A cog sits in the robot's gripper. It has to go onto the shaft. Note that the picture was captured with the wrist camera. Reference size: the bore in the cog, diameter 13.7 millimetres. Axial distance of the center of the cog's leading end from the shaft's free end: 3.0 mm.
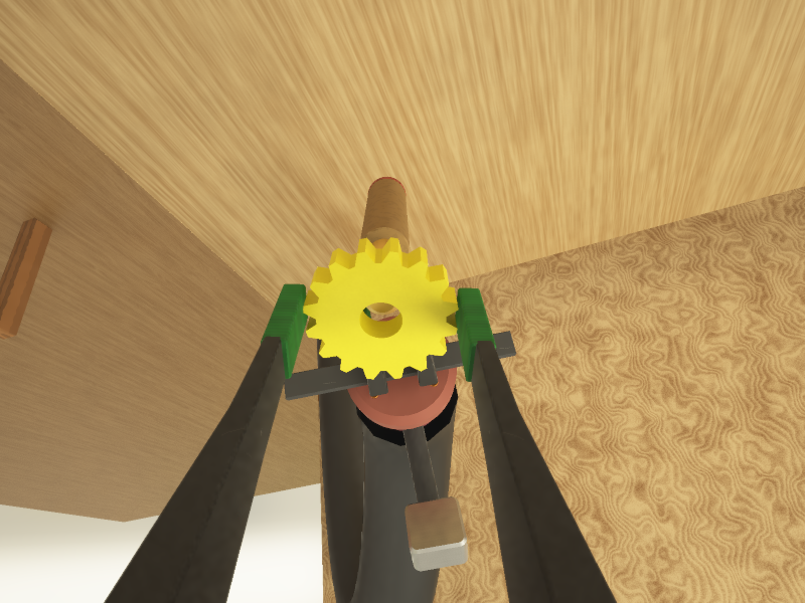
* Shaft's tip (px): (382, 300)
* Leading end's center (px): (382, 304)
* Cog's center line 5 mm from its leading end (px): (381, 312)
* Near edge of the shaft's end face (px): (382, 287)
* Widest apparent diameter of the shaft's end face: 28 px
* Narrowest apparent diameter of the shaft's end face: 25 px
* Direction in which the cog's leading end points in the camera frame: [0.00, -0.53, 0.85]
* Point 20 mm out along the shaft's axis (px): (380, 330)
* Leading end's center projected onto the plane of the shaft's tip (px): (382, 300)

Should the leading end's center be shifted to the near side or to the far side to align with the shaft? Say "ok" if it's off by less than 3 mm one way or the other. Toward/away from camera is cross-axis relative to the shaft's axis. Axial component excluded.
ok

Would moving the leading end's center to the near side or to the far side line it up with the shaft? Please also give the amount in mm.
0.1 mm to the far side

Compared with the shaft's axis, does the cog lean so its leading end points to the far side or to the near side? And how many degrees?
5 deg to the near side

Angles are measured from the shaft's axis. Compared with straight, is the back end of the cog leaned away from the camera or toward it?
Away from the camera
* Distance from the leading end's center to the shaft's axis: 0.1 mm
